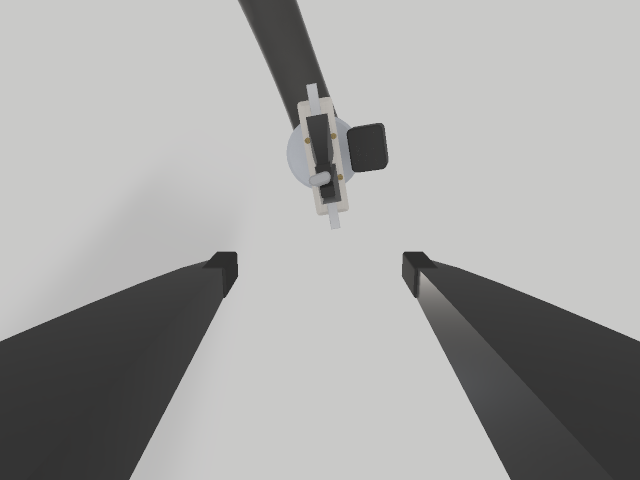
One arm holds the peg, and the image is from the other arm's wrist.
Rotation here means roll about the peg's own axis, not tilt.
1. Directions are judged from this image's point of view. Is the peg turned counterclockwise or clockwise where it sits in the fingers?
Counterclockwise
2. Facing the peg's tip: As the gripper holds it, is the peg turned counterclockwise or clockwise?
Counterclockwise
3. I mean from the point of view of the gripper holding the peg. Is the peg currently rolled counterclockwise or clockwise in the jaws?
Clockwise
